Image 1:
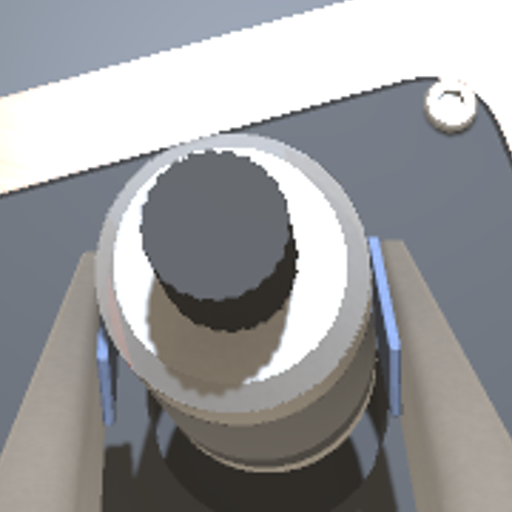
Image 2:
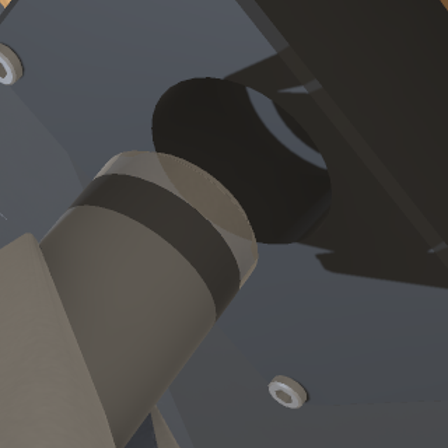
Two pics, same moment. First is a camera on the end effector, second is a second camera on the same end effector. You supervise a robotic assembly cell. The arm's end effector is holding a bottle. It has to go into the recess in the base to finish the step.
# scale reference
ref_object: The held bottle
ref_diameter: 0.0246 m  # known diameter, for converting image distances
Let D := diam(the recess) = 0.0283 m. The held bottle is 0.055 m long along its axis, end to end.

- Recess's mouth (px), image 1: [266, 393]
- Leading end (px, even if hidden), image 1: [265, 356]
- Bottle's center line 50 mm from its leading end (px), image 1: [219, 238]
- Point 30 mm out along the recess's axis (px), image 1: [266, 341]
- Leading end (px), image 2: [184, 210]
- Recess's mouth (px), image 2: [235, 166]
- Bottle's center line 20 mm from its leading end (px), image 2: [100, 316]
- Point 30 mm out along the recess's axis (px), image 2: [102, 313]
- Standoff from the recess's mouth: 9 mm
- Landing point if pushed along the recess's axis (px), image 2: [223, 167]
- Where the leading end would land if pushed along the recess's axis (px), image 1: [265, 372]

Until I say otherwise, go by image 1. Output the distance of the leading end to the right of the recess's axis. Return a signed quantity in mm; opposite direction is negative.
0

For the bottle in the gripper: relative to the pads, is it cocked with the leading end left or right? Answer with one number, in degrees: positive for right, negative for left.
+4

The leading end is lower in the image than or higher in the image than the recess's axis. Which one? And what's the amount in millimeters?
Higher, 2 mm

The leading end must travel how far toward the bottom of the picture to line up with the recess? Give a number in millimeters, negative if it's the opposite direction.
+2

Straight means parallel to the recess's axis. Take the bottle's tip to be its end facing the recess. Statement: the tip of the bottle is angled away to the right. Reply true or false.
true

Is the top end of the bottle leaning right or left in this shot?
Left.

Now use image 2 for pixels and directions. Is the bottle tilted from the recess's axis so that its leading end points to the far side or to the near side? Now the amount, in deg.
Near side, 2°
